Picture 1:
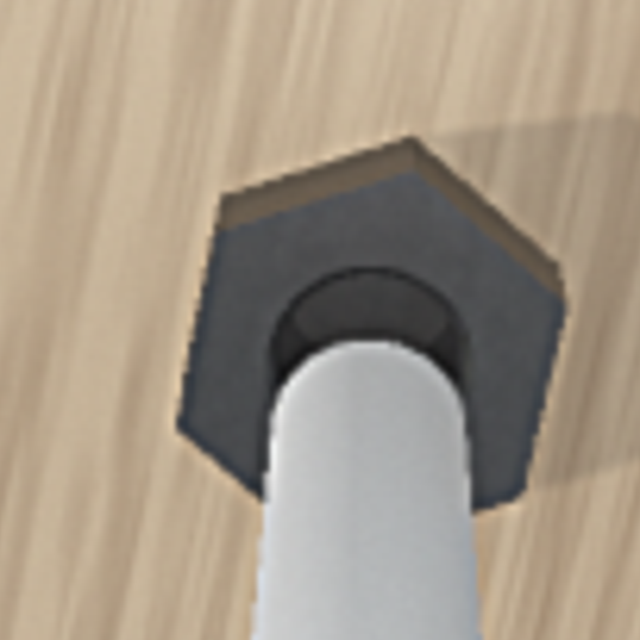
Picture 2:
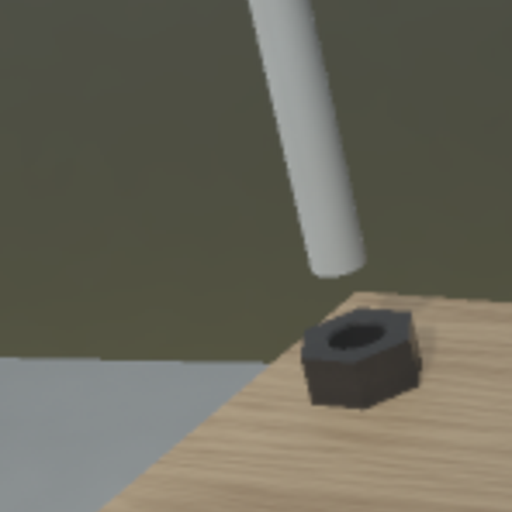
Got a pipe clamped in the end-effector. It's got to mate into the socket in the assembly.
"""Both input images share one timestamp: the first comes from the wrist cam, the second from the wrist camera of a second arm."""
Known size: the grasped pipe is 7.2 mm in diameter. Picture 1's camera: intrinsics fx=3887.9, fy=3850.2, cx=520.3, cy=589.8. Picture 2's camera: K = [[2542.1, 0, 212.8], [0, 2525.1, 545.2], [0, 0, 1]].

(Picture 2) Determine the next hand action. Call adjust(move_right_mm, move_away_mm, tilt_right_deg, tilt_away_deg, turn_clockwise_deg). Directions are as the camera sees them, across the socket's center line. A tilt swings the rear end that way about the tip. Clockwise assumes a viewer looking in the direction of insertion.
adjust(0.1, 0.0, 0, 0, 0)
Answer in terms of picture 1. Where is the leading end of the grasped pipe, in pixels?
[368, 433]
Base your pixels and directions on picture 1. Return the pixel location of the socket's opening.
[370, 367]
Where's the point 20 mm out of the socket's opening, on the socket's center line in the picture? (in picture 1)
[369, 510]
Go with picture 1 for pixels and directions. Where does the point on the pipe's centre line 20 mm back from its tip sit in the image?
[367, 599]
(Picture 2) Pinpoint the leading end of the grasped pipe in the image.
[339, 264]
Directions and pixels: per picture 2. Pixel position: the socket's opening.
[356, 334]
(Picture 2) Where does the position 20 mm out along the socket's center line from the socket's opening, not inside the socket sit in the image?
[323, 194]
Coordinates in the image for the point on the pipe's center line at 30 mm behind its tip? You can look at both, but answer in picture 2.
[289, 43]
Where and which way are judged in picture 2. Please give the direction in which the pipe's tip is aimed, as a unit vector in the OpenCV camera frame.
[0.23, 0.85, 0.48]
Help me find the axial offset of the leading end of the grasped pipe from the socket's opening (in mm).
10.2 mm
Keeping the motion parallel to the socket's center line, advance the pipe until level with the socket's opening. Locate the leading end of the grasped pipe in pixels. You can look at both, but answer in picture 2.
[355, 334]
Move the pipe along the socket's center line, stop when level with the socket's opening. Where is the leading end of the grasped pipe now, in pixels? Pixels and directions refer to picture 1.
[369, 365]
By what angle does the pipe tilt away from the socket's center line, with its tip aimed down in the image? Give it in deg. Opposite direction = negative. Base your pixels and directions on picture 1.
-0.2
